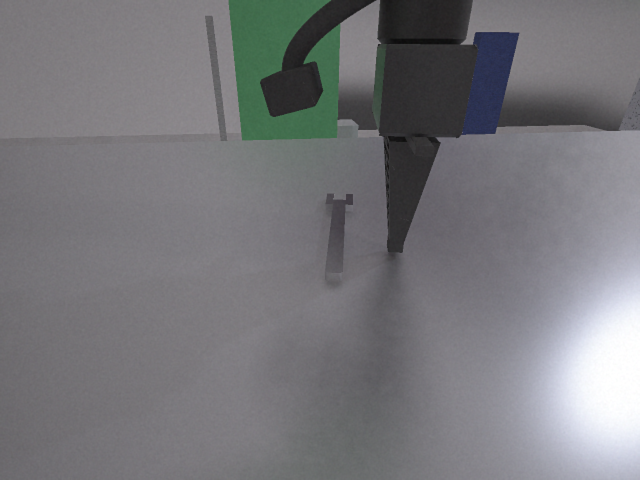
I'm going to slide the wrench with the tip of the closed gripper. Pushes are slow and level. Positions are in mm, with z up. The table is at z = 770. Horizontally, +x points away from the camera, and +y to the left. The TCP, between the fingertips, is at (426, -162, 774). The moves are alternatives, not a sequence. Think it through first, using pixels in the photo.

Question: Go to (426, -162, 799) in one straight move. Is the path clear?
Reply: Path of the gripper's tip: (394, 248) to (397, 223)
Height above the table: 4 mm to 29 mm
Nothing is in the way.
Answer: Yes

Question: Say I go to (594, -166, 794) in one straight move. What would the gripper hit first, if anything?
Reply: Path of the gripper's tip: (394, 248) to (375, 167)
Height above the table: 4 mm to 24 mm
Nothing is in the way.
Answer: Nothing

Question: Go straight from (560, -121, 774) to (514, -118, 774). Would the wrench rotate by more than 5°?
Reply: Center of mass: (337, 225)
Path: (340, 192) to (339, 208)
The line of the push goes through the center of mass.
That leaves almost no lever to turn it.
Answer: No

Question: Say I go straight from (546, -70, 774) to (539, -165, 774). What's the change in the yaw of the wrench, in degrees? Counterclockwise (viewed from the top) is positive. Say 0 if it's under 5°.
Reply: Center of mass: (337, 225)
Path: (296, 196) to (379, 199)
Looking along the push, its line passes 70 mm left of the center of mass.
Pushing on the left turns it clockwise.
Answer: -34

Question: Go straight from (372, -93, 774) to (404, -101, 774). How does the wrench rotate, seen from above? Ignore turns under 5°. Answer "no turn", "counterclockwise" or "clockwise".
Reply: Center of mass: (337, 225)
Path: (315, 285) to (325, 262)
Looking along the push, its line passes 3 mm right of the center of mass.
That leaves almost no lever to turn it.
Answer: no turn
